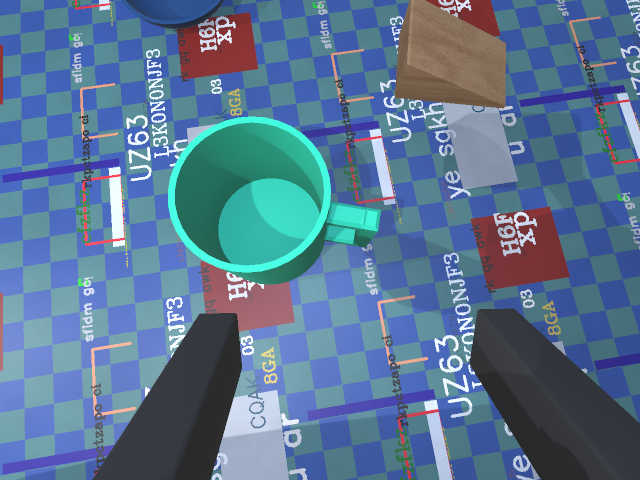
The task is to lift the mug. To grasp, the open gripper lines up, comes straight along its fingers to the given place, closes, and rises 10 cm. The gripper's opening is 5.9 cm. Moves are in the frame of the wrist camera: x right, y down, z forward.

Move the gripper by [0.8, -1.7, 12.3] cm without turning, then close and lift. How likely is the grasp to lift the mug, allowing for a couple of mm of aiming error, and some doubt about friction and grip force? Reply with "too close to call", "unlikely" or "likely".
unlikely

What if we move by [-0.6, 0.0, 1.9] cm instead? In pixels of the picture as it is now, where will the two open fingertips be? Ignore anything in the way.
[235, 324] and [428, 321]

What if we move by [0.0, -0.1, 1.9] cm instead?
[253, 322] and [446, 319]

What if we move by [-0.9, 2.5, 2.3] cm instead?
[226, 402] and [413, 399]

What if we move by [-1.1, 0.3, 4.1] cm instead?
[235, 317] and [397, 315]
